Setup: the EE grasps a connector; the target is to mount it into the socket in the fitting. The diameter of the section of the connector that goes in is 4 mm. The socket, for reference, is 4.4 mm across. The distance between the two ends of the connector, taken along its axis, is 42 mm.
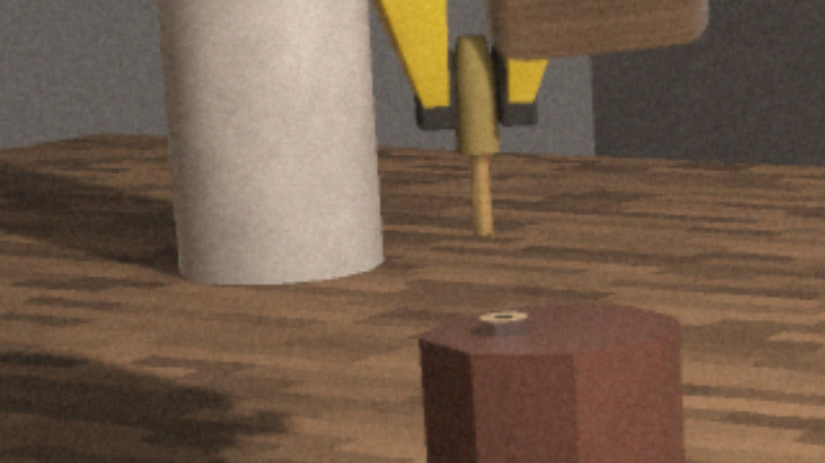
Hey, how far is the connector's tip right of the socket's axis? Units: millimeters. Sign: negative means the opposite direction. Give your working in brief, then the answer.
Lower end at [483, 236], socket at [503, 316]
Gap along the axis ≈ 18.9 mm
Pushed straight in, it lands at [488, 323]
Its miss has a component of 15.2 px left
Scale that way ≈ 4.71 px/mm
Offset = 15.2 / 4.71 = 3.2 mm
So: -3.2
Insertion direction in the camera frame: [0.01, 0.98, 0.22]
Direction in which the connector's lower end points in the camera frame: [0.02, 0.98, 0.22]
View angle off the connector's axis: 81 deg
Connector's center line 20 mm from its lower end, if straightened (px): [478, 142]
